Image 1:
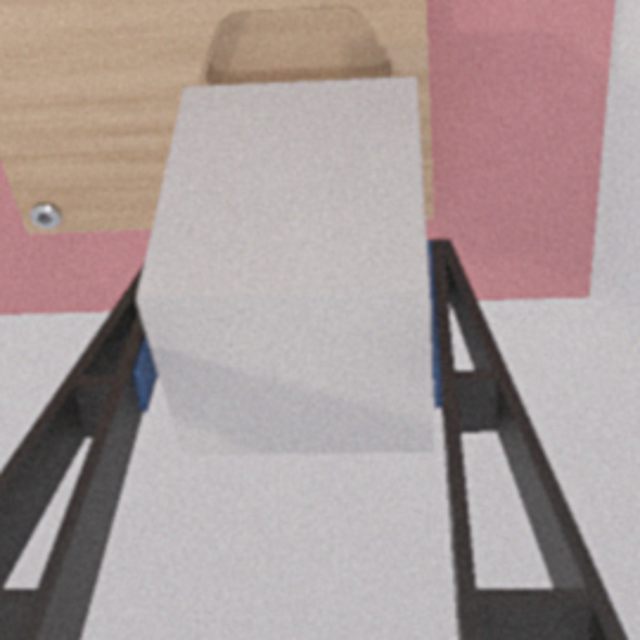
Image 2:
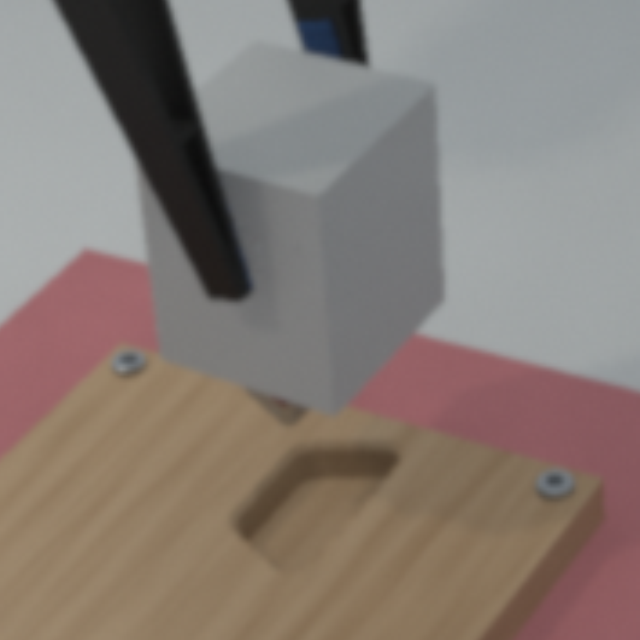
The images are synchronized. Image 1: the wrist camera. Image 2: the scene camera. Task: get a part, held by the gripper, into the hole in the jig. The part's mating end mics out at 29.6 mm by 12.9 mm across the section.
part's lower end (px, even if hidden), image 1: (311, 133)
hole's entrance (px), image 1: (294, 53)
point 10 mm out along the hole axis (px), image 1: (291, 88)
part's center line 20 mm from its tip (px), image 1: (304, 227)
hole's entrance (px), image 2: (309, 495)
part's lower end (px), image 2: (306, 366)
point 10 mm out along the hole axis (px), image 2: (303, 445)
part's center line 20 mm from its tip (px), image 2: (297, 259)
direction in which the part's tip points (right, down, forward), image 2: [0.11, 0.80, 0.59]
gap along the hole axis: 22.6 mm
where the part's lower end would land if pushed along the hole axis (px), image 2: (321, 481)
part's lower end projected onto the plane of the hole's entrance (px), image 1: (317, 51)
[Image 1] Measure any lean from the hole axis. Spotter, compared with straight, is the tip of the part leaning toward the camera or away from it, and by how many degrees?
Toward the camera, 2°
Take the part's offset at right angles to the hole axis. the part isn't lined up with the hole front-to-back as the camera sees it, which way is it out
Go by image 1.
forward, toward the camera
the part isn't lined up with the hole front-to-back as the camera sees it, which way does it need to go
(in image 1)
back, away from the camera
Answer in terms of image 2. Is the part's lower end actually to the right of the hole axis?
yes
